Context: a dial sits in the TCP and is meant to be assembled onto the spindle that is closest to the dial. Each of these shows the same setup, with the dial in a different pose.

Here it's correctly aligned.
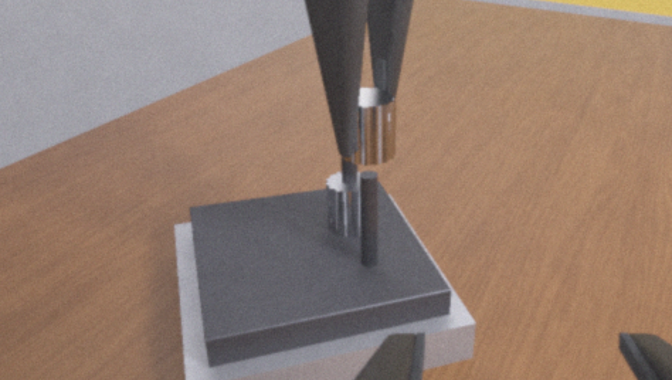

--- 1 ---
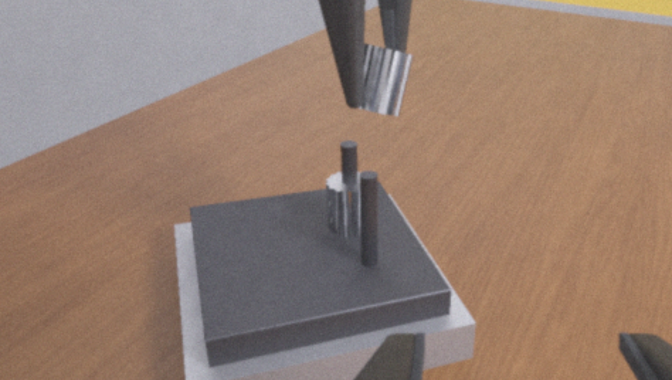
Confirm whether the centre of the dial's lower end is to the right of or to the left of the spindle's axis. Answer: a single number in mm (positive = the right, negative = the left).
1.8
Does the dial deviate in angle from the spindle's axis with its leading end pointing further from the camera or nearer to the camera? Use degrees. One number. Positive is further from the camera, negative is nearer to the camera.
-16
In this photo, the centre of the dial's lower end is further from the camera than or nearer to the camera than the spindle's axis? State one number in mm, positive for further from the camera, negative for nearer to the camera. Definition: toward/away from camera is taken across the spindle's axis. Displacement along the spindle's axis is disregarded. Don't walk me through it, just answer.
4.3
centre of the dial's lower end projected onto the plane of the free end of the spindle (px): (373, 169)
